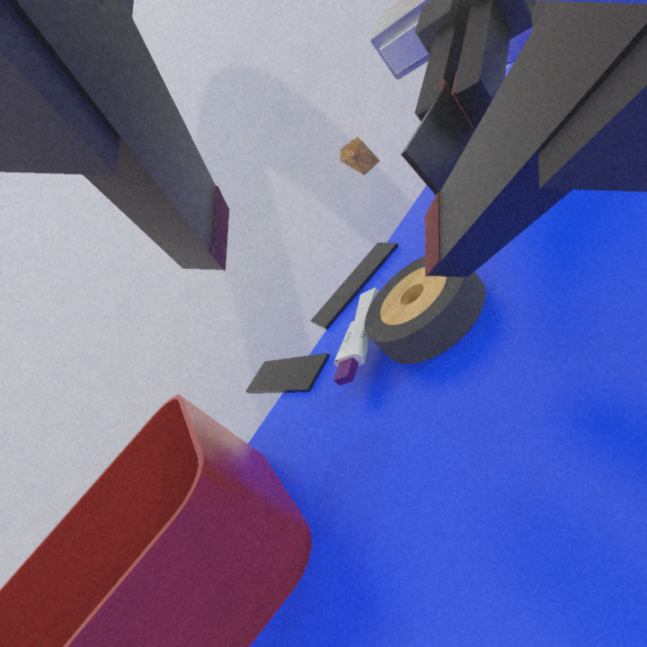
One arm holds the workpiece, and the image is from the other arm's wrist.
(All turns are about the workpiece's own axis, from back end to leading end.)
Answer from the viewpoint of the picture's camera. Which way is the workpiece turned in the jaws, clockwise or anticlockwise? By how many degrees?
12° anticlockwise
